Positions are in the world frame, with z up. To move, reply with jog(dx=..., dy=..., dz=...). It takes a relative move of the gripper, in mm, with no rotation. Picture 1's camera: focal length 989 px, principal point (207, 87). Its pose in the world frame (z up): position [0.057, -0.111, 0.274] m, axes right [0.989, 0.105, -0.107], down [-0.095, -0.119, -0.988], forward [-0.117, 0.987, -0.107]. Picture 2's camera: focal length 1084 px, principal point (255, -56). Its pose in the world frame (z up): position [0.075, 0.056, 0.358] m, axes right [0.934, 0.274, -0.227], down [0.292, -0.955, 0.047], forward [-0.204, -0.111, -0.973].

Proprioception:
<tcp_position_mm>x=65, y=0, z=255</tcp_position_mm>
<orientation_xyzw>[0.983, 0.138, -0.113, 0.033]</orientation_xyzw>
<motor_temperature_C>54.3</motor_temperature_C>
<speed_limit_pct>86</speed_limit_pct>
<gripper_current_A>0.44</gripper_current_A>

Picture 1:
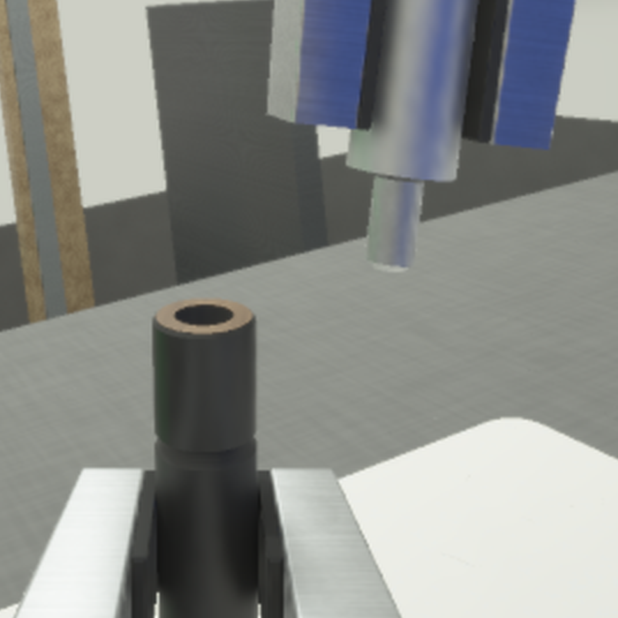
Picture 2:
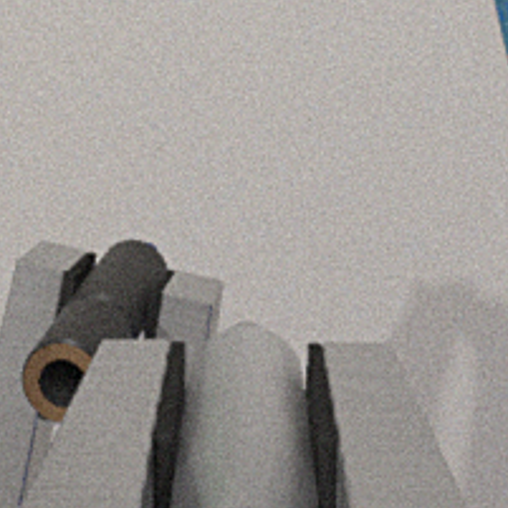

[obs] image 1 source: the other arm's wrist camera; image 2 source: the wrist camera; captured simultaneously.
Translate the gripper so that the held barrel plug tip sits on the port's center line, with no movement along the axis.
jog(dx=-19, dy=-13, dz=2)

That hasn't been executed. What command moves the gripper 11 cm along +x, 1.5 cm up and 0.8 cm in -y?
jog(dx=110, dy=-8, dz=15)
